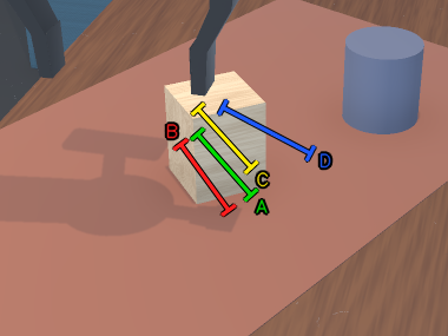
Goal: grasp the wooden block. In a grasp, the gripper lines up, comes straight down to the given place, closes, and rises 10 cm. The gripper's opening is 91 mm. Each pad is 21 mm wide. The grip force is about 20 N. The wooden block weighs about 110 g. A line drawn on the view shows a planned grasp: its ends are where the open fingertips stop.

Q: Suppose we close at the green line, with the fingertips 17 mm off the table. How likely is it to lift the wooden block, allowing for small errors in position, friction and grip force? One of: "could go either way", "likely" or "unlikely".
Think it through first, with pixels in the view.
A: Open fingertips: (197, 134) and (251, 194)
Way in: clear.
The fingers overlap it by 50 mm from their tips.
Width at the pads: 51 mm
Once gripped, the pads press on it head-on.
Weight: about 110 g
Center of mass: (215, 136), 1 mm horizontally from the middle of where it's gripped
The pads can hold that.
Answer: likely
